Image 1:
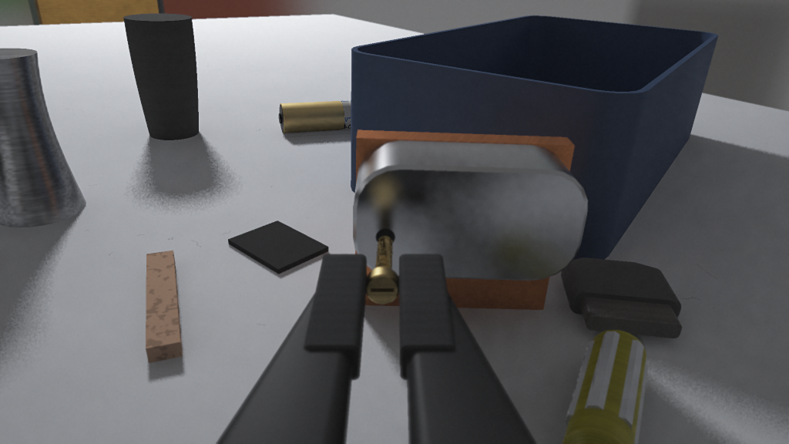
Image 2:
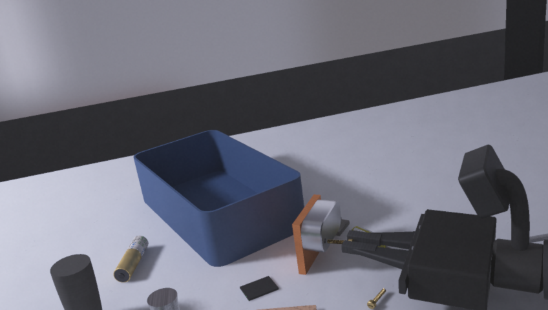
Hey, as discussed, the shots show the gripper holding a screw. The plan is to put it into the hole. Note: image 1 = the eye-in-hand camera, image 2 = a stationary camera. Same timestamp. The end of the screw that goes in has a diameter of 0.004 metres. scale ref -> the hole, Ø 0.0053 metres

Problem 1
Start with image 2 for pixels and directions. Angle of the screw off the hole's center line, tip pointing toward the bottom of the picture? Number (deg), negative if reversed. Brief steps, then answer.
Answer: Tip at [327, 241]
10 mm back along its center line: [337, 242]
If it were straight, that would be at [337, 242]
The difference has a component of 0.4 px toward the top of the picture
At about 1.05 px/mm, that's 0.4 / 1.05 = 0.4 mm
Its back end leans asin(0.4 / 10) = 2° that way, so its tip points toward the bottom of the picture
Final answer: 2
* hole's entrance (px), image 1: [385, 237]
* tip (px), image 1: [385, 242]
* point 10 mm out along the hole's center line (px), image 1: [385, 255]
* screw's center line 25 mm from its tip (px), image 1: [382, 288]
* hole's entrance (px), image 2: [325, 241]
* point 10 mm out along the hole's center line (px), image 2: [334, 242]
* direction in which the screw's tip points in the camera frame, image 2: [-0.89, 0.01, 0.45]
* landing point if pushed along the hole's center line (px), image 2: [325, 241]
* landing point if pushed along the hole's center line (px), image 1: [385, 237]
